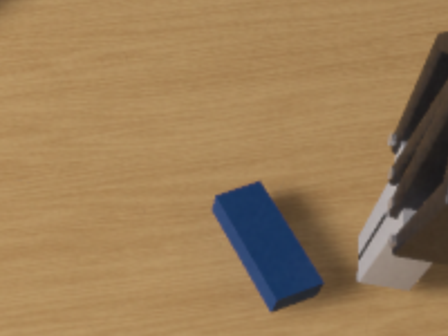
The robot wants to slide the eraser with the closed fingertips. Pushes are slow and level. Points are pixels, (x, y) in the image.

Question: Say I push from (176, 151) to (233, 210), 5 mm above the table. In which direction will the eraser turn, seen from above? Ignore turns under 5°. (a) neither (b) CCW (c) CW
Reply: a
